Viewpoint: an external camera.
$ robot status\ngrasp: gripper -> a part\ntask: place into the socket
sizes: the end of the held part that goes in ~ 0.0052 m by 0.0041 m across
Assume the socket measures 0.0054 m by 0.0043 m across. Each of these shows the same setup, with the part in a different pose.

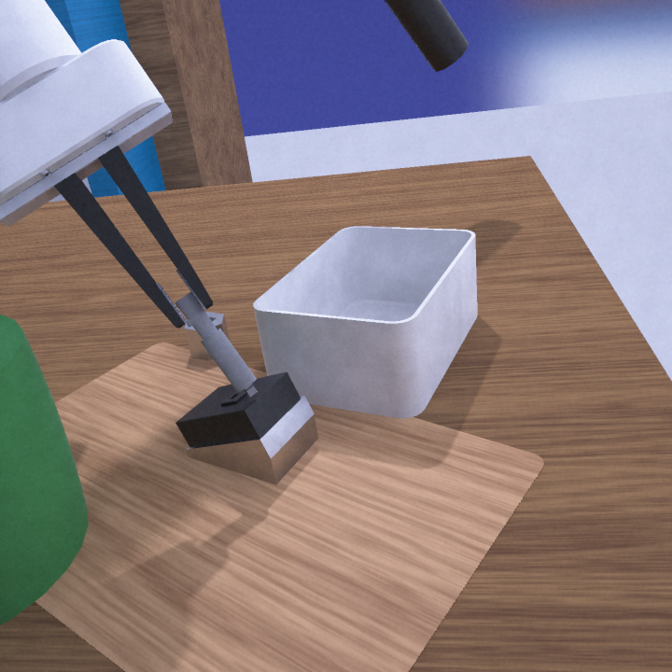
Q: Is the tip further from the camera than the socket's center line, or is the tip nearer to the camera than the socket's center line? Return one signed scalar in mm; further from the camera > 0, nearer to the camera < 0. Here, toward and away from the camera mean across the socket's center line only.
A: -19.2
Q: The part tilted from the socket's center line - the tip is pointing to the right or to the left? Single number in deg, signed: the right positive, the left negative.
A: +7
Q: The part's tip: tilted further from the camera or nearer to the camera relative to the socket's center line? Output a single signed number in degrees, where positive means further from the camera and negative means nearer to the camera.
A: -6
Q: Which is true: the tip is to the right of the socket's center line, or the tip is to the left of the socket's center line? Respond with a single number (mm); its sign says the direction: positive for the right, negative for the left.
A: +9.1
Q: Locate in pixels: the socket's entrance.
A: (234, 396)
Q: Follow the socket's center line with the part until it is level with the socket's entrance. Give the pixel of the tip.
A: (254, 396)
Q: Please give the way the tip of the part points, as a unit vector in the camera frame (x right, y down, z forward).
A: [0.56, 0.81, 0.17]

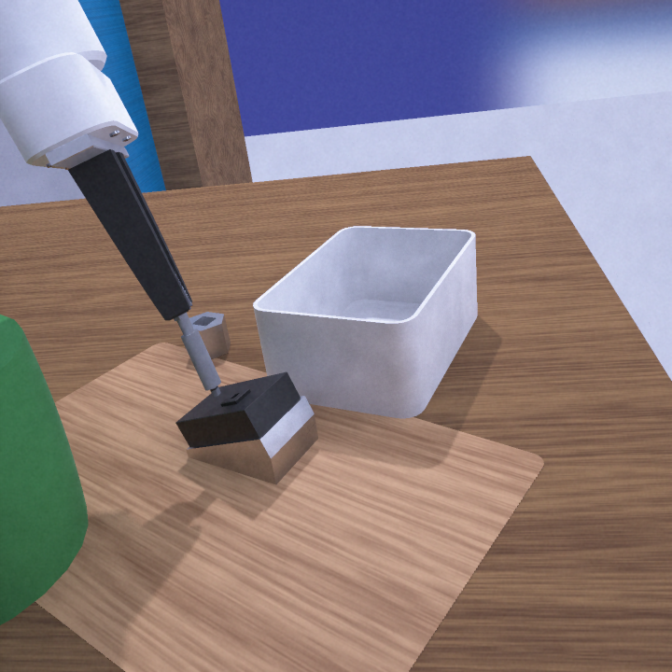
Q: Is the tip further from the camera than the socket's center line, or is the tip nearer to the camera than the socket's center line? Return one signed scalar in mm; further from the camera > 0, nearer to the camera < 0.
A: +7.4
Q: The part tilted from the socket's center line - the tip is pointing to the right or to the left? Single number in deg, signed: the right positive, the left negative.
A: -4
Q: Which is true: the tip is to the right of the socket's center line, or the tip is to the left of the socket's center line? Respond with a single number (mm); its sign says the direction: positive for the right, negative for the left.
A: -7.9
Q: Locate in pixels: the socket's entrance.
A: (234, 396)
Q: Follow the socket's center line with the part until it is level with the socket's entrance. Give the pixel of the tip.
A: (220, 400)
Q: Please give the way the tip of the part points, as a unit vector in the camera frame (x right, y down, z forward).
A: [0.36, 0.90, 0.24]

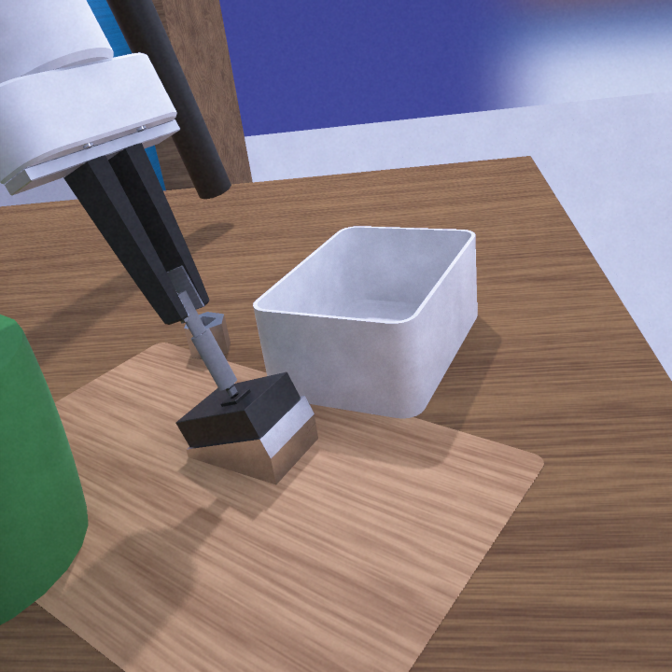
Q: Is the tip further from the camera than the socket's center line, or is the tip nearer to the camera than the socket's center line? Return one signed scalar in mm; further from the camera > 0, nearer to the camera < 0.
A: 0.0
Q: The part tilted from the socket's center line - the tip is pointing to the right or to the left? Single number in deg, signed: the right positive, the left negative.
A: 0
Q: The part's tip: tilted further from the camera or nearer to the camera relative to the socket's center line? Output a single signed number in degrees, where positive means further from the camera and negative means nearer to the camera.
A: 0
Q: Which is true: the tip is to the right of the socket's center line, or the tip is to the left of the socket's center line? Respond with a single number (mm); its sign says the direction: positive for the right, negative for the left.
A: 0.0
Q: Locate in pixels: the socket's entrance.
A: (234, 396)
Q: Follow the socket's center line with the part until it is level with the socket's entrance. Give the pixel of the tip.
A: (234, 396)
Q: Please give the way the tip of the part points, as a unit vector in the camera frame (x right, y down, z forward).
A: [0.43, 0.87, 0.25]

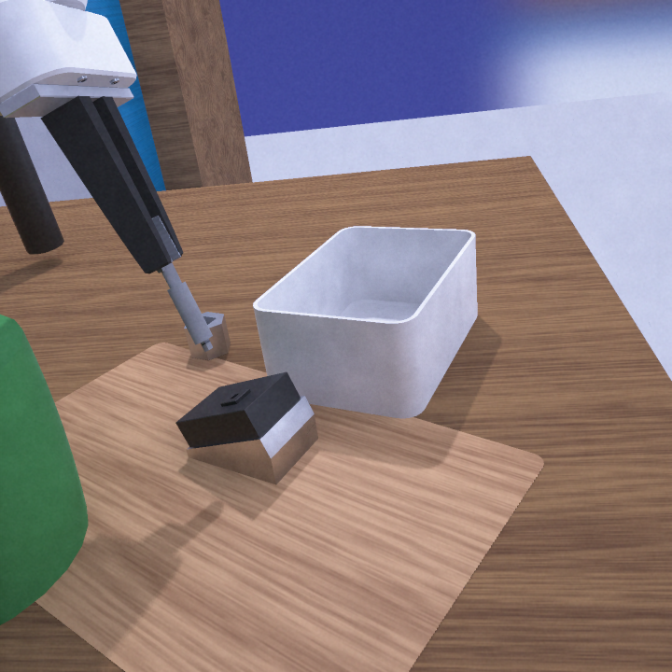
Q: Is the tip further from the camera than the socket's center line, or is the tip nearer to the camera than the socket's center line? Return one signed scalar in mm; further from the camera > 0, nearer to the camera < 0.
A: -0.1
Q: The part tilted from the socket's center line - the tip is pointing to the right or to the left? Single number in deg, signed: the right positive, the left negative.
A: -2
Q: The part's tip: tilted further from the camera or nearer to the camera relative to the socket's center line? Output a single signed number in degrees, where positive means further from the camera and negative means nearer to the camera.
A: -5
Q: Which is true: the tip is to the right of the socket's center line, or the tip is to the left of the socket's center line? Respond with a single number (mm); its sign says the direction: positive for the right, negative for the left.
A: +0.1
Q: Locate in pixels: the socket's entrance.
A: (234, 396)
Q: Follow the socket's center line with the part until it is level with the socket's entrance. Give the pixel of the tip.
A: (234, 395)
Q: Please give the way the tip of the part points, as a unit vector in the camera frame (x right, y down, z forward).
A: [0.43, 0.89, 0.17]

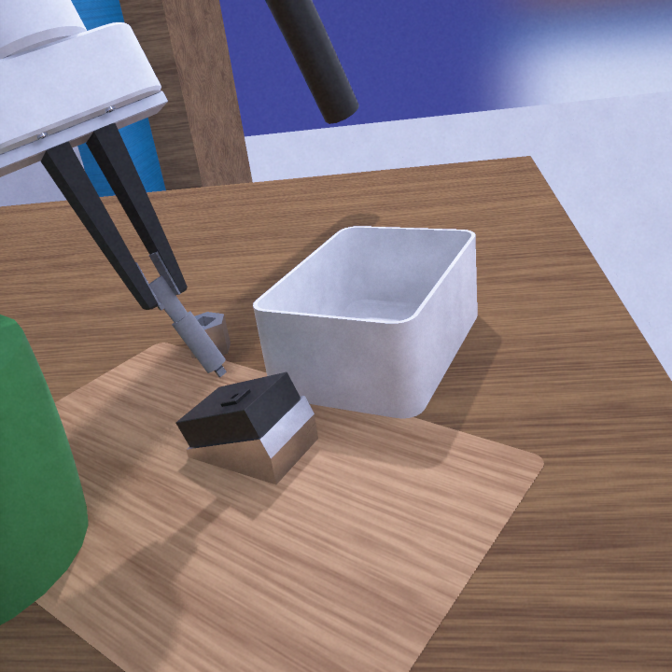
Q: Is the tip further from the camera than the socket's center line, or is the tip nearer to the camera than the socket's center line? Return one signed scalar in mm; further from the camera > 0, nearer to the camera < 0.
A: -0.1
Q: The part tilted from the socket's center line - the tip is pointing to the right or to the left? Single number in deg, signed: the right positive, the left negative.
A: +7
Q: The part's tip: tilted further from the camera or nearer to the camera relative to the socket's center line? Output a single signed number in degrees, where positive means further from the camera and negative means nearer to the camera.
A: +2
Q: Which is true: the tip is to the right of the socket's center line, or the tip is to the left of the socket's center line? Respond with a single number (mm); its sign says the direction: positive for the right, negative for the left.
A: 0.0
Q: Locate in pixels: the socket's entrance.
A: (234, 396)
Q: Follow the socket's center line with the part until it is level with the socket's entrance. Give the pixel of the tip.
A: (234, 396)
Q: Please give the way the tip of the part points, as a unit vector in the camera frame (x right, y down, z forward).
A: [0.52, 0.80, 0.31]

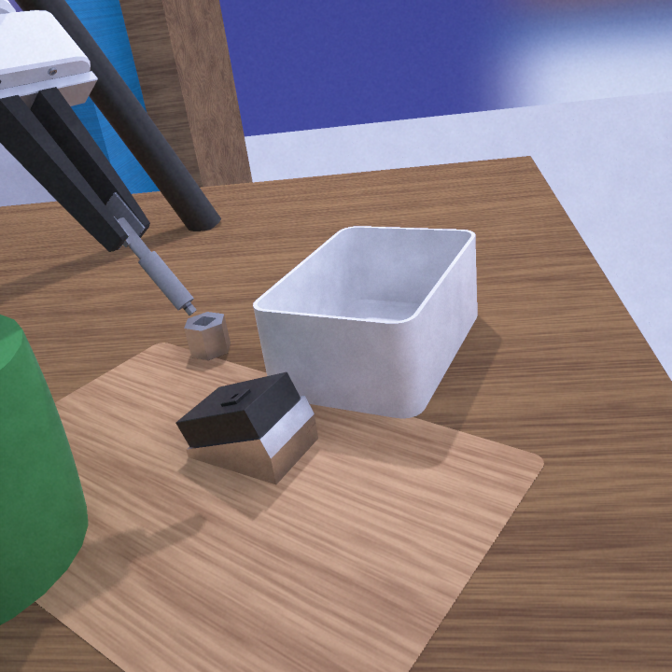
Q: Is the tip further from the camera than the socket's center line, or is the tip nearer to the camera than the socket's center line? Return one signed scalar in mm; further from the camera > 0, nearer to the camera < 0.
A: +1.8
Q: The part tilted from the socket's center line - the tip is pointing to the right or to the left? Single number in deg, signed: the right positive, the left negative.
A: +11
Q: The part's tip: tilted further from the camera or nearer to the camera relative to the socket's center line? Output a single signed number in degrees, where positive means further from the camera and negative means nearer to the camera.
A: -13
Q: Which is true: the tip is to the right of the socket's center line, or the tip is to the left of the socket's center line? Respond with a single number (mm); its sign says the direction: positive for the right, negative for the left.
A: +2.0
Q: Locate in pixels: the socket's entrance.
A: (234, 396)
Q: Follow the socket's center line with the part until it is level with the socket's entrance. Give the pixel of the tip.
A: (237, 393)
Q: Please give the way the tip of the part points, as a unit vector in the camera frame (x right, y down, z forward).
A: [0.63, 0.77, 0.07]

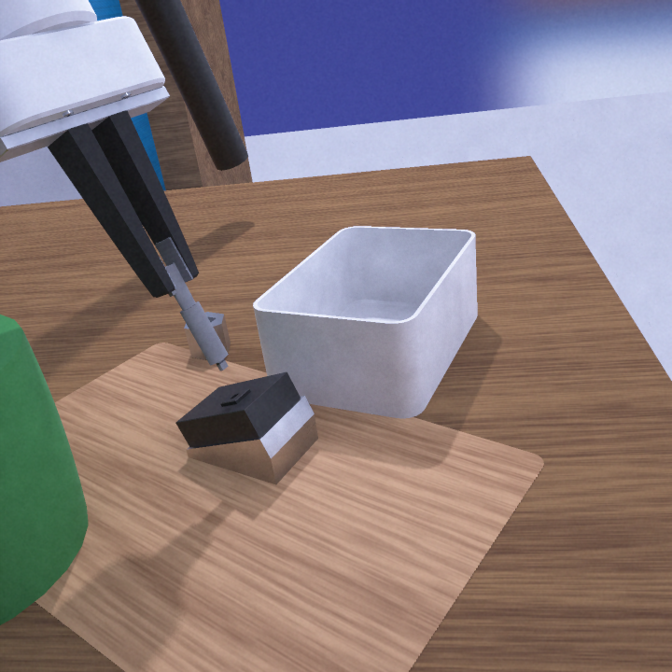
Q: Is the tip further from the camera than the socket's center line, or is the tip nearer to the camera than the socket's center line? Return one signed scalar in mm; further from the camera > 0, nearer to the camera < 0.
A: -2.8
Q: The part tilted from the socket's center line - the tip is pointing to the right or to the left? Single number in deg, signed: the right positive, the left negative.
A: +1
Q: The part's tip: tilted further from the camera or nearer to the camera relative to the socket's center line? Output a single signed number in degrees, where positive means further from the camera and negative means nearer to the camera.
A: 0
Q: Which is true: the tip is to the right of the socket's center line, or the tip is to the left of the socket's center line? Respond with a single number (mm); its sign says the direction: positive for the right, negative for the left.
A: +2.2
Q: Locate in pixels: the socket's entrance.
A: (234, 396)
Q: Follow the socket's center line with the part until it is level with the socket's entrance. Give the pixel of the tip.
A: (238, 395)
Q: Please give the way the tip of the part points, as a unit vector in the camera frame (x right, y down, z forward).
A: [0.44, 0.86, 0.26]

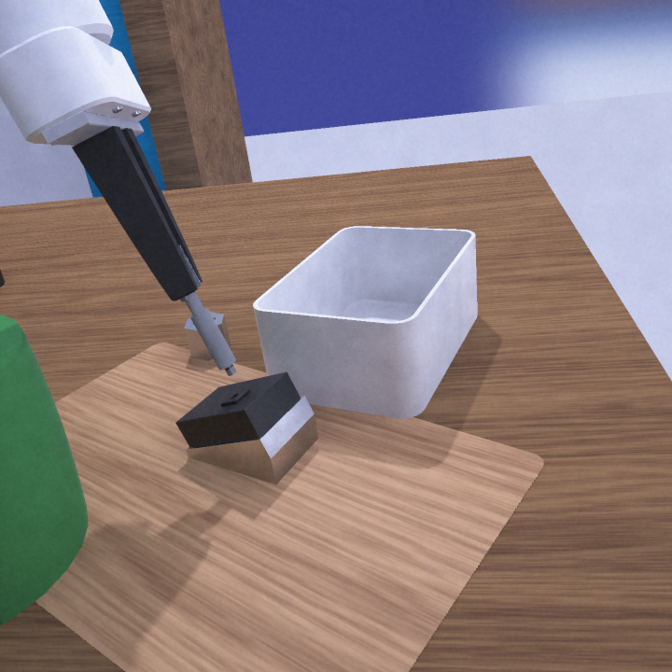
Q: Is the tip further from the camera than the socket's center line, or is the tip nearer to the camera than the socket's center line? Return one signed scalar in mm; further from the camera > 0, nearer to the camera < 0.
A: +1.6
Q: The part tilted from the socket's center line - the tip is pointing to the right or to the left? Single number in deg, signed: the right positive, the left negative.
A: 0
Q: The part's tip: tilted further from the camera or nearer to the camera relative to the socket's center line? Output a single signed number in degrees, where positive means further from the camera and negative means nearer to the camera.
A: 0
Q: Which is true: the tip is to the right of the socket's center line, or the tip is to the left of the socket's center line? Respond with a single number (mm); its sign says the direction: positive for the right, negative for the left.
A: +4.8
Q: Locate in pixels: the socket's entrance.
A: (234, 396)
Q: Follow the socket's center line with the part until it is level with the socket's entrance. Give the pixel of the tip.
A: (242, 391)
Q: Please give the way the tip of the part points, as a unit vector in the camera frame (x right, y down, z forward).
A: [0.43, 0.87, 0.25]
